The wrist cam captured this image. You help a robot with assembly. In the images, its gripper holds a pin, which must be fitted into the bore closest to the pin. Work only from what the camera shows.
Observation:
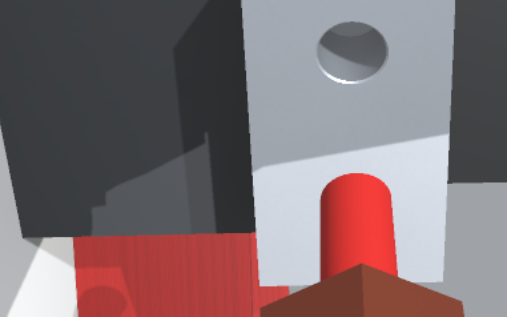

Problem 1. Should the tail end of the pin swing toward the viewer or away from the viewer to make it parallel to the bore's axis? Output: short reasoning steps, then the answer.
If it were straight, the pin would be seen about 41° from end-on
It's seen about 44° from end-on
Its tail end leans 44 - 41 = 3° away from the viewer, so its leading end points toward the viewer
Answer: toward
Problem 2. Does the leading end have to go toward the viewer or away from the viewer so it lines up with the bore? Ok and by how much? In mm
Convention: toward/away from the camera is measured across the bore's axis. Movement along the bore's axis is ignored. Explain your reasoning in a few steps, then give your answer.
Leading end at (355, 195), bore at (351, 53)
Gap along the axis ≈ 23.2 mm
Pushed straight in, it lands at (352, 92)
Its miss has a component of 39.2 px away from the viewer
Scale that way ≈ 5.52 px/mm
Offset = 39.2 / 5.52 = 7.1 mm
Answer: toward, 7.1 mm
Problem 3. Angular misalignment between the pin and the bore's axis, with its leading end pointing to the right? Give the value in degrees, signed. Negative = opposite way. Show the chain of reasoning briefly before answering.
Leading end at (355, 195)
10 mm back along its center line: (358, 255)
If it were straight, that would be at (357, 252)
The difference has a component of 0.5 px to the right
At about 8.19 px/mm, that's 0.5 / 8.19 = 0.1 mm
Its tail end leans asin(0.1 / 10) = 1° that way, so its leading end points to the left
Answer: -1
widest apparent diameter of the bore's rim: 69 px
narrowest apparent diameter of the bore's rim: 59 px
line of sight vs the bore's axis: 33°
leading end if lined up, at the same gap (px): (355, 152)
